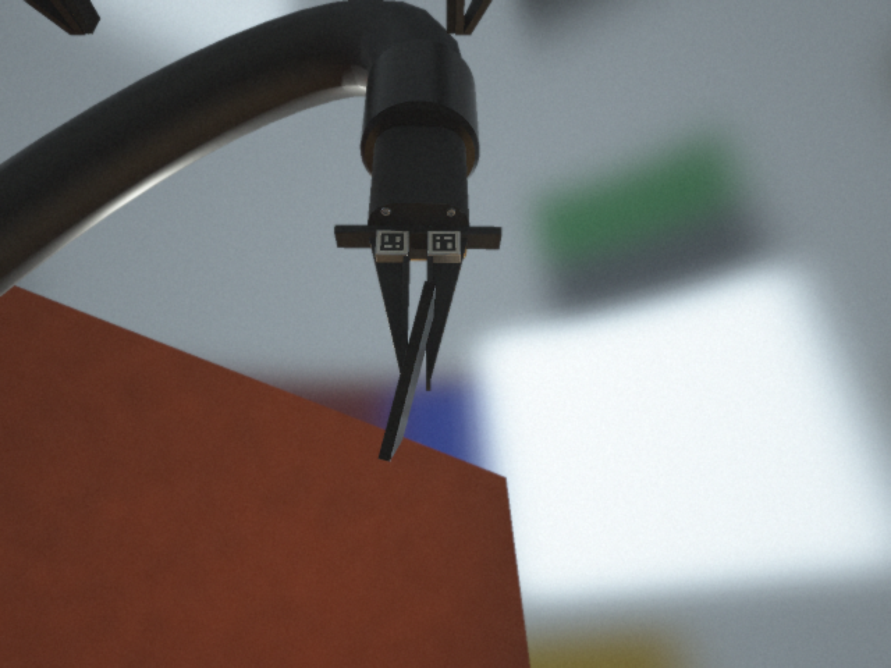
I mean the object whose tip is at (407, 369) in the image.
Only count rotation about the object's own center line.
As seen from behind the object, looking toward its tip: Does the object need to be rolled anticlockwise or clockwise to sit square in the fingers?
Clockwise
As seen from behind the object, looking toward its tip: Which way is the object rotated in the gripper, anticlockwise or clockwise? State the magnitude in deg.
14° anticlockwise
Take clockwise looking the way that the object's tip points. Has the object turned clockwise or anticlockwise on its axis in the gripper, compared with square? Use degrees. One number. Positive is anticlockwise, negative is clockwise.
14
